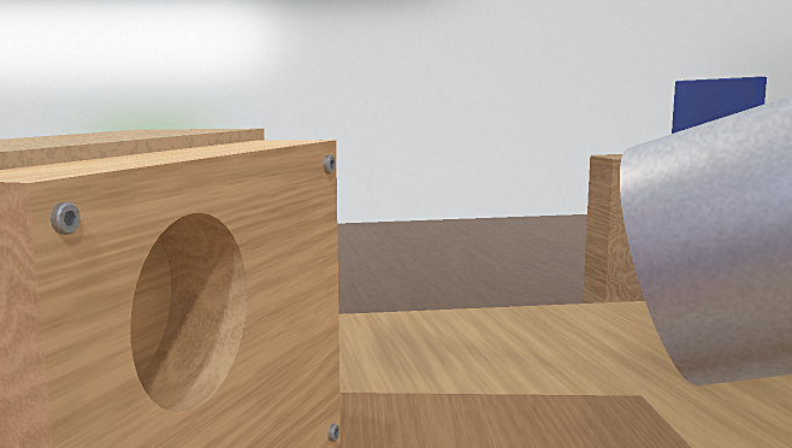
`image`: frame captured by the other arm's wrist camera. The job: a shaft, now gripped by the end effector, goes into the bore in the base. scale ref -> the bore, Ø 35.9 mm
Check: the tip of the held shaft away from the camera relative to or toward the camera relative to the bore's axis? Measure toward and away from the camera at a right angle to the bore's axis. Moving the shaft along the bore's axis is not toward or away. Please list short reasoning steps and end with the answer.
Tip at [666, 263], bore at [195, 312]
Gap along the axis ≈ 74.5 mm
Pushed straight in, it lands at [191, 230]
Its miss has a component of 13.0 px toward the camera
Scale that way ≈ 3.22 px/mm
Offset = 13.0 / 3.22 = 4.0 mm
Answer: Toward

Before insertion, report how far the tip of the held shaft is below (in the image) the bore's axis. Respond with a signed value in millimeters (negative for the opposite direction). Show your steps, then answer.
Tip at [666, 263], bore at [195, 312]
Gap along the axis ≈ 74.5 mm
Pushed straight in, it lands at [191, 230]
Its miss has a component of 80.8 px up in the image
Scale that way ≈ 5.62 px/mm
Offset = 80.8 / 5.62 = 14.4 mm
Answer: -14.4

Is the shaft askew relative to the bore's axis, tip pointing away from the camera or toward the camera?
Away

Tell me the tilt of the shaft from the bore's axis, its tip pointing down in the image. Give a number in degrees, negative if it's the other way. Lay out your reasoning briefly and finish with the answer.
Tip at [666, 263]
10 mm back along its center line: [755, 243]
If it were straight, that would be at [758, 269]
The difference has a component of 24.1 px up in the image
At about 8.22 px/mm, that's 24.1 / 8.22 = 2.9 mm
Its back end leans asin(2.9 / 10) = 17° that way, so its tip points down in the image
Answer: 17
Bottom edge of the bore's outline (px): [184, 412]
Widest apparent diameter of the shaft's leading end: 246 px
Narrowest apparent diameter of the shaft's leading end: 57 px
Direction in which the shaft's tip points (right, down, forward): [-0.75, 0.25, 0.62]
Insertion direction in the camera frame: [-0.88, -0.07, 0.47]
